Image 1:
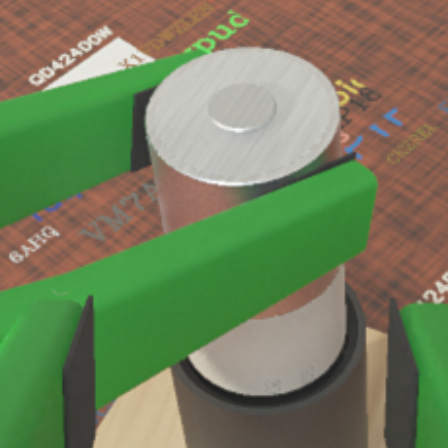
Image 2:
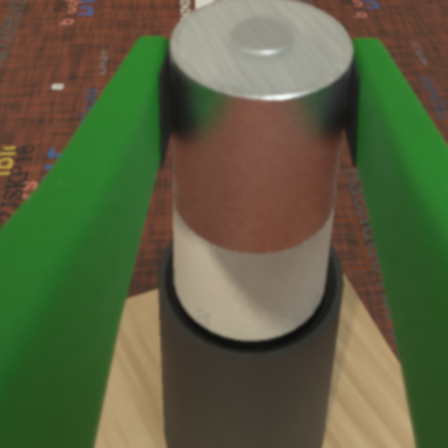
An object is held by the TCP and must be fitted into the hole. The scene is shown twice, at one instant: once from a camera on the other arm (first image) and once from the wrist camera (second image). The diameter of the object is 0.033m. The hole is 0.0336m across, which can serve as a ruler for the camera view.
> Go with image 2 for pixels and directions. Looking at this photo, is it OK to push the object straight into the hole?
Yes. It's lined up and straight, so push it straight in.
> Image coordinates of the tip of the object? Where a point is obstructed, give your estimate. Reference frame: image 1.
[264, 327]
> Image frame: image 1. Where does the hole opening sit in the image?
[265, 329]
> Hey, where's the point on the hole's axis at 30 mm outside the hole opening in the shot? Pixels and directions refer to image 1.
[254, 232]
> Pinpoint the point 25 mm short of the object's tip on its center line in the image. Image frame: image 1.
[256, 248]
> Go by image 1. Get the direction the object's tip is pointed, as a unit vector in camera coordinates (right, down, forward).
[0.07, 0.68, 0.73]
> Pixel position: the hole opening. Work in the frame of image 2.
[251, 273]
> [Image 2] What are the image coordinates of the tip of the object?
[249, 272]
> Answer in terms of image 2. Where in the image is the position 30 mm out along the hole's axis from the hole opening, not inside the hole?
[255, 170]
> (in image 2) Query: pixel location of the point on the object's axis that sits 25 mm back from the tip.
[254, 187]
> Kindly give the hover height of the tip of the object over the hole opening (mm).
0.2 mm
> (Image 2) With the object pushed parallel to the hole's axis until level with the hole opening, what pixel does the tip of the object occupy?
[249, 273]
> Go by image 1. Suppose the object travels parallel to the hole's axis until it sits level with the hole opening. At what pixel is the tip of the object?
[264, 328]
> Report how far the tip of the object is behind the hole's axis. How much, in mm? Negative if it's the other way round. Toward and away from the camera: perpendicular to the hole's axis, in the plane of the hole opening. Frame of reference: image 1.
0.2
